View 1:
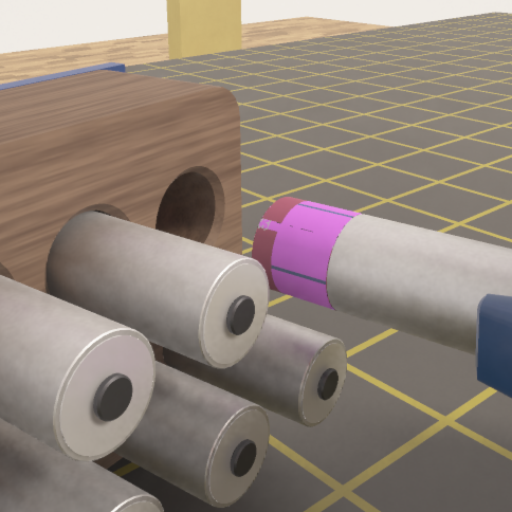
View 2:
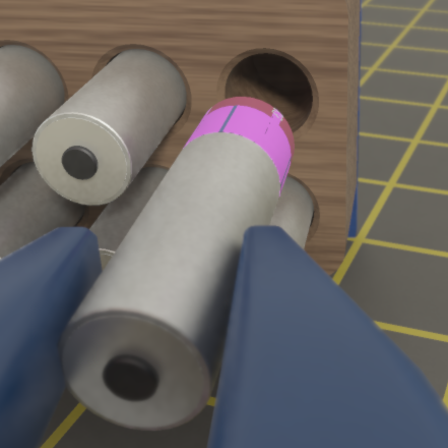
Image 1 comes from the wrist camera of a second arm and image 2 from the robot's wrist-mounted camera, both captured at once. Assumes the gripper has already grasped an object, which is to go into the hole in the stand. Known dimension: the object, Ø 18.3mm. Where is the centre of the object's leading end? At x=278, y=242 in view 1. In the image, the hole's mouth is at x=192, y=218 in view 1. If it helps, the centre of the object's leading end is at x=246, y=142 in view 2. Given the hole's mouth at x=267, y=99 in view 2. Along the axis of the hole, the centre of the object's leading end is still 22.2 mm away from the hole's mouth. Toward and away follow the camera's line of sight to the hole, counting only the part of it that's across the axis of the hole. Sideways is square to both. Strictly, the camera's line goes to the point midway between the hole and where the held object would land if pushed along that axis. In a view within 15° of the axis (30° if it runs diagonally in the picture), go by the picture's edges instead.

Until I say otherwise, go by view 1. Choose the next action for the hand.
It's lined up and straight, so push it straight in.

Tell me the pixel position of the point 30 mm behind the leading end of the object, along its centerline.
x=420, y=281

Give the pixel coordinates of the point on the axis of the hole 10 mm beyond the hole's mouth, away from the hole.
x=229, y=228

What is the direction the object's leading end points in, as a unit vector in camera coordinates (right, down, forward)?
[-0.80, -0.20, 0.56]

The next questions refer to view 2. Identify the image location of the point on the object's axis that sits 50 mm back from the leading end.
x=170, y=297

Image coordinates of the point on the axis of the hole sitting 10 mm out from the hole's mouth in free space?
x=258, y=117

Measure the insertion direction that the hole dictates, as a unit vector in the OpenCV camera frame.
[0.11, -0.51, 0.86]

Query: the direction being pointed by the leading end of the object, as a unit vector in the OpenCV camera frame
[0.11, -0.51, 0.86]

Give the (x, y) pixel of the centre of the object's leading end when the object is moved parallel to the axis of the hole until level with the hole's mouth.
x=267, y=99

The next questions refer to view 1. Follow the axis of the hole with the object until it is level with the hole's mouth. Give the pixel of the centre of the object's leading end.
x=192, y=218
